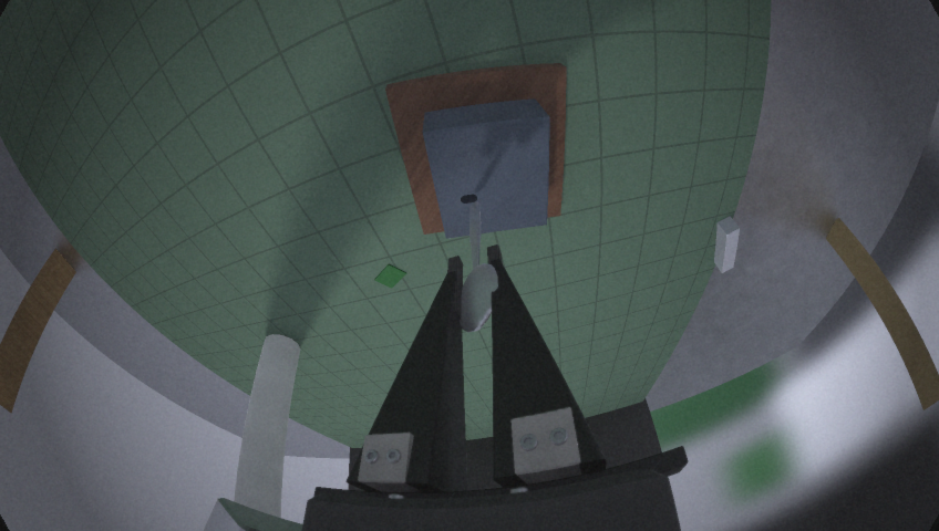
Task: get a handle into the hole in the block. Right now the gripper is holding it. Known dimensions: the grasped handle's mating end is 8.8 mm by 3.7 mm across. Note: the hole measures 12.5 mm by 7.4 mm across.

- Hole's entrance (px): x=469, y=198
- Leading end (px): x=474, y=204
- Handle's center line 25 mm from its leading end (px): x=475, y=222
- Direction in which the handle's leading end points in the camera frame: [0.00, -0.62, 0.78]
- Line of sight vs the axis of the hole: 35°
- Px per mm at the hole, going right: 1.4
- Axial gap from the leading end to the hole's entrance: 10 mm
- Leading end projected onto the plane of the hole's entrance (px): x=473, y=195
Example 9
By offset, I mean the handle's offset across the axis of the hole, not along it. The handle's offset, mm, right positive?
3 mm
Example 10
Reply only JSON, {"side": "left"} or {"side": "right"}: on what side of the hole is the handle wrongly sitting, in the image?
{"side": "right"}
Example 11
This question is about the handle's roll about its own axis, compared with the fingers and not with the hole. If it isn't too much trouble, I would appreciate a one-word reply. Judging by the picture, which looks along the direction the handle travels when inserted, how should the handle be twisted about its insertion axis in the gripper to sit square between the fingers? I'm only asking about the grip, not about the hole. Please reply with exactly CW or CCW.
CW
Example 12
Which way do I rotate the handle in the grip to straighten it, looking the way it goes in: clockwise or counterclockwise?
clockwise
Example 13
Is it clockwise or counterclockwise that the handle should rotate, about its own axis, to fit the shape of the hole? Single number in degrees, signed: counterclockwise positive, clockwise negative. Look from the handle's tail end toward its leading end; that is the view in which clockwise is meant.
-41
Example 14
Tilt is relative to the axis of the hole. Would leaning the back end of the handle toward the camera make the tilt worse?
Yes
